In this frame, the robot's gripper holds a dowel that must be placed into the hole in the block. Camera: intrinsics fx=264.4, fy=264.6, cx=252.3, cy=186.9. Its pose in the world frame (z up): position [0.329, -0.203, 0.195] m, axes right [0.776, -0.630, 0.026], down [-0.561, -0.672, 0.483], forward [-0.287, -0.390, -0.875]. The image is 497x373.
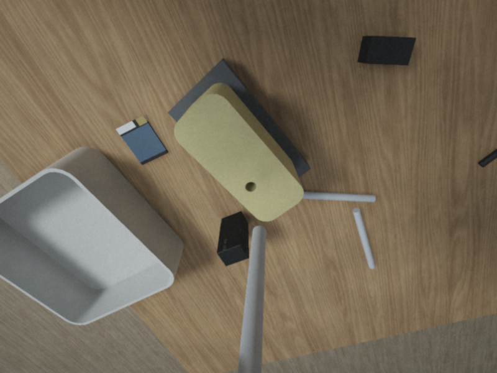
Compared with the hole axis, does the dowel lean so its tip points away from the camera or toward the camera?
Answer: away
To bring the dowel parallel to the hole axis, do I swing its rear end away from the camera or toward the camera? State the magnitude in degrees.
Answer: away, 2°
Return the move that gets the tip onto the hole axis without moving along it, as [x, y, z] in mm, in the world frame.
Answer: [-2.3, 1.9, 0.0]
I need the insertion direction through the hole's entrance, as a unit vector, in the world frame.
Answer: [0.00, 0.00, -1.00]
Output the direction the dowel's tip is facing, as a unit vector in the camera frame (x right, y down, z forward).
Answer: [0.06, -0.45, 0.89]
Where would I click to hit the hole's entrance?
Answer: (251, 187)
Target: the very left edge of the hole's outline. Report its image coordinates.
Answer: (245, 187)
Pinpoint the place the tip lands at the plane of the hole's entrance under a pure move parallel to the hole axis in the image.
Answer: (256, 187)
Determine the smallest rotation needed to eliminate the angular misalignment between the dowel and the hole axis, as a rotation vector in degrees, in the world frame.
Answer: [5, 3, 0]
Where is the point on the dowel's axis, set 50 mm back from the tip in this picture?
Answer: (252, 333)
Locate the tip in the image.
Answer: (259, 231)
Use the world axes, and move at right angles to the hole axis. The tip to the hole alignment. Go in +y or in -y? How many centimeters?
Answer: +y, 0.19 cm
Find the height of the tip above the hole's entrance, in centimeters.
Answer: 4.23 cm
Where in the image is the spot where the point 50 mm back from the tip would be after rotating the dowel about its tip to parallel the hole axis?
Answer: (267, 337)
